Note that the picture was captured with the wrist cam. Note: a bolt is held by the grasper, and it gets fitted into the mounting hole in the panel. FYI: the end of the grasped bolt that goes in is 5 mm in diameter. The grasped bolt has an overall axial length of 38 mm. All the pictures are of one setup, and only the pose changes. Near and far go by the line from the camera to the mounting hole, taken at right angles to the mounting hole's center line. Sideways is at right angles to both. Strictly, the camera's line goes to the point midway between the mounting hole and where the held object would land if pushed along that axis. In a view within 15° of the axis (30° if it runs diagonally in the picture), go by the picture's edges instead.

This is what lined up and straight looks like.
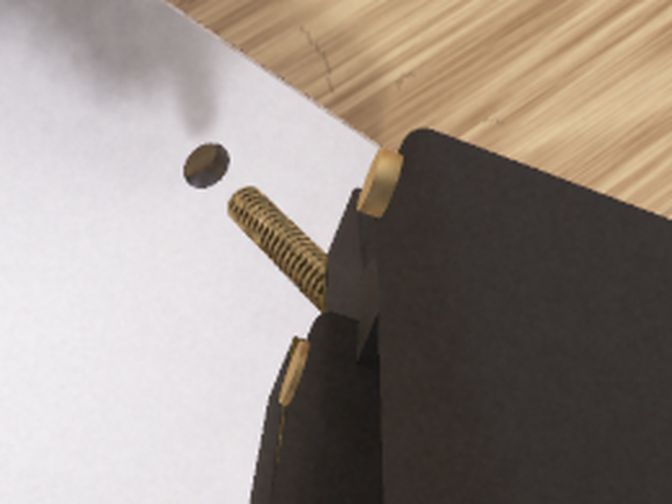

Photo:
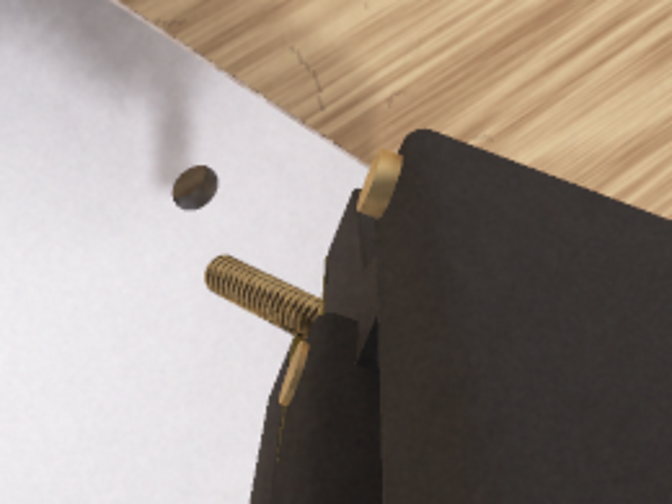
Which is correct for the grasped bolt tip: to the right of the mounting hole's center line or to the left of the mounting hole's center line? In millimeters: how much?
4.8 mm left
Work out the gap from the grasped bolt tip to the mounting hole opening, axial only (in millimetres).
11.5

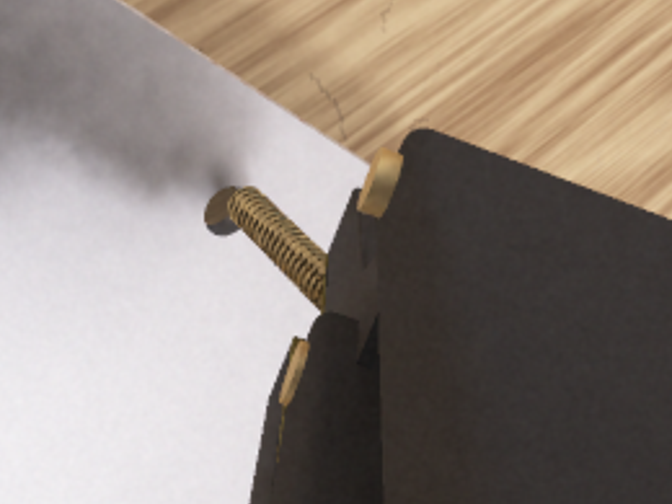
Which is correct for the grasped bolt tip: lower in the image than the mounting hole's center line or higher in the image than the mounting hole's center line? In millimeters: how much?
2.0 mm higher
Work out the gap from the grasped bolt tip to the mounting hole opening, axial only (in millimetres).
2.3

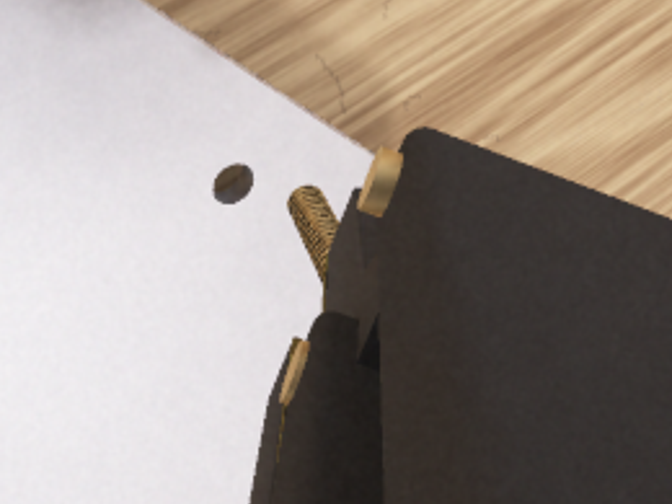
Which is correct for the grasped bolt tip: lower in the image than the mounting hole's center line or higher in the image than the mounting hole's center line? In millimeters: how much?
4.9 mm higher
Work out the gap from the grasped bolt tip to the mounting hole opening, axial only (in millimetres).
20.4

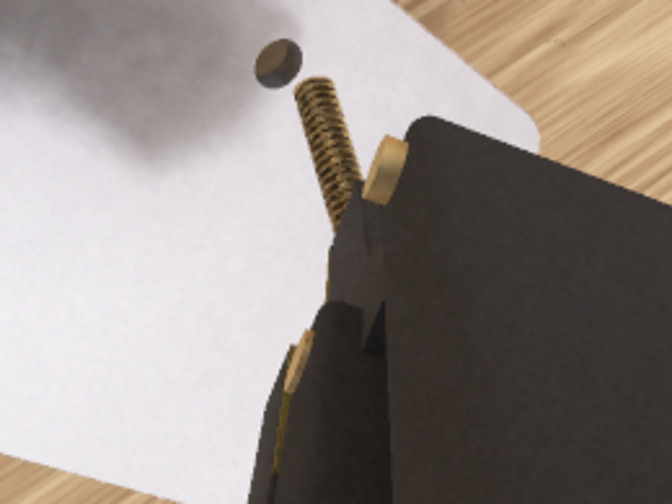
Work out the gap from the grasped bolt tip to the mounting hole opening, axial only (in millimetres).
6.1
